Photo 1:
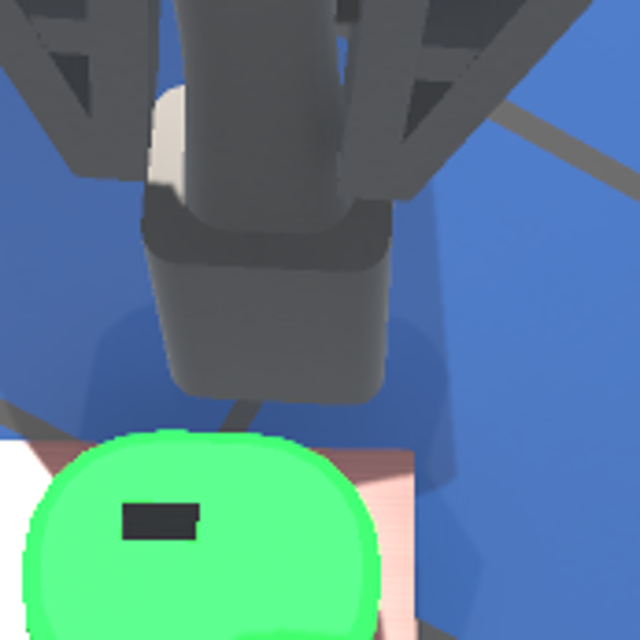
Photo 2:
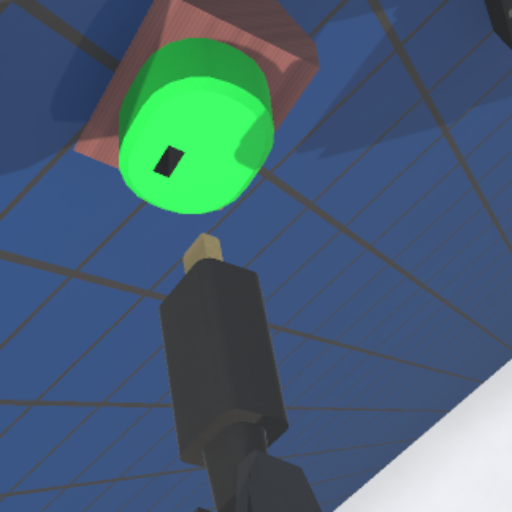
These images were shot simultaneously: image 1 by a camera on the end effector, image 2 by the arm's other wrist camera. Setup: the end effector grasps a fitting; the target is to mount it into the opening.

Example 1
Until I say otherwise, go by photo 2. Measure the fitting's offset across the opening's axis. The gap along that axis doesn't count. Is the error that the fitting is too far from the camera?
No
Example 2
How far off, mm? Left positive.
-3.7 mm
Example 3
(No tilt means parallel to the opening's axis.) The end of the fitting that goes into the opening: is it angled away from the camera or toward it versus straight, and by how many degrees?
Toward the camera, 6°
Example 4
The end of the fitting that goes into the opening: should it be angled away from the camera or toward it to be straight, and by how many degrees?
Away from the camera, 6°
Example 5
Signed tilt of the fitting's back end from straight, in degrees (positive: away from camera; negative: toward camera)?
+6°
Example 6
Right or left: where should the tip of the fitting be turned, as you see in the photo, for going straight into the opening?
right
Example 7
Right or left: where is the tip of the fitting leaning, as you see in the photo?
left
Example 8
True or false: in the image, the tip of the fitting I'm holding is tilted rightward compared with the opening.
False
